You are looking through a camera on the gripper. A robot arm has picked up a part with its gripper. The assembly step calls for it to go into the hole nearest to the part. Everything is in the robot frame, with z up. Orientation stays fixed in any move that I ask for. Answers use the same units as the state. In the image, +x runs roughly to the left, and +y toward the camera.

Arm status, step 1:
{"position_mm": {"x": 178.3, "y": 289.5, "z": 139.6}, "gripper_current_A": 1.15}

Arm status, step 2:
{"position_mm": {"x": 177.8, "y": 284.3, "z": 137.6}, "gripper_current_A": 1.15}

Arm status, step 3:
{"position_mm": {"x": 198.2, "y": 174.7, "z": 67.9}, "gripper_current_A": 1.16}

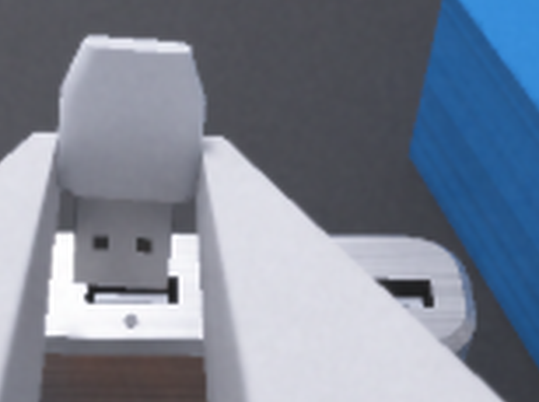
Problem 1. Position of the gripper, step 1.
{"x": 178.3, "y": 289.5, "z": 139.6}
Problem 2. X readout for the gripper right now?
198.2
